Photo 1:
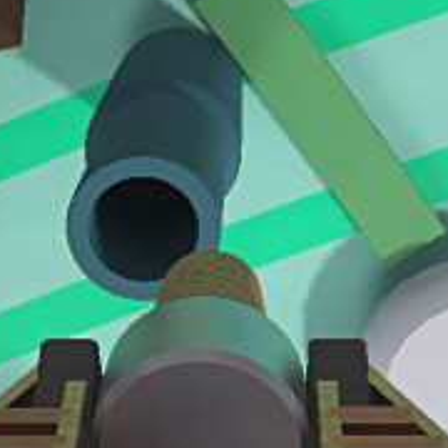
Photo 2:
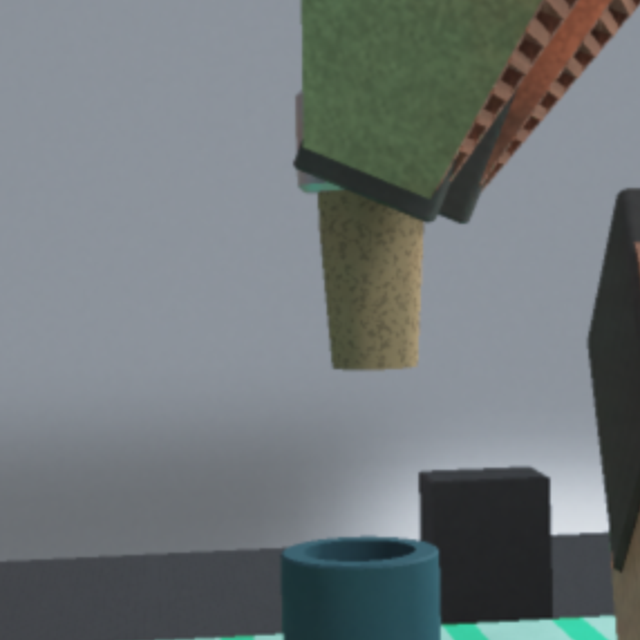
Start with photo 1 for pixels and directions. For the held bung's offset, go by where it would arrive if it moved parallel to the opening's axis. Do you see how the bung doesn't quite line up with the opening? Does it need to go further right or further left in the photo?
It needs to go further left.
